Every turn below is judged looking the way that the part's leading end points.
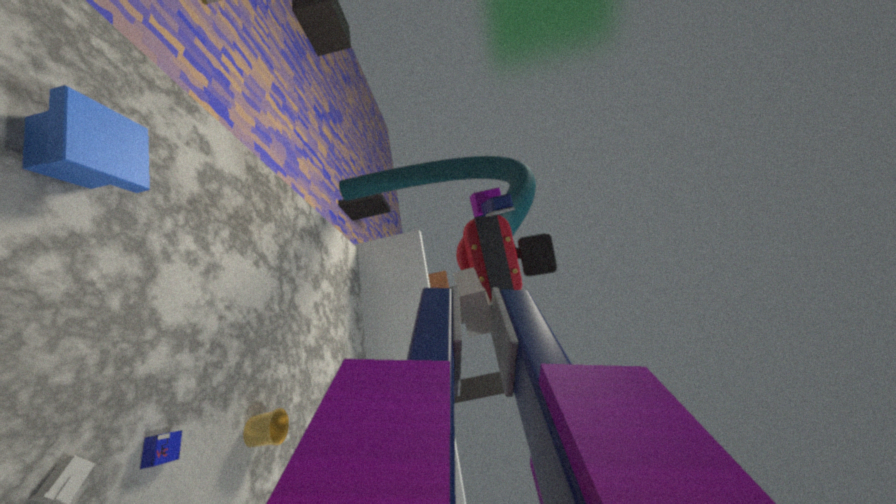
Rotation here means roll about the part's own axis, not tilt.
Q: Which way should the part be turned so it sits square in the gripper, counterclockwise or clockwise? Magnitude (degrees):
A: 15 deg clockwise
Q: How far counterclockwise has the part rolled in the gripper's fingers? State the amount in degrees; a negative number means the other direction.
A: 15
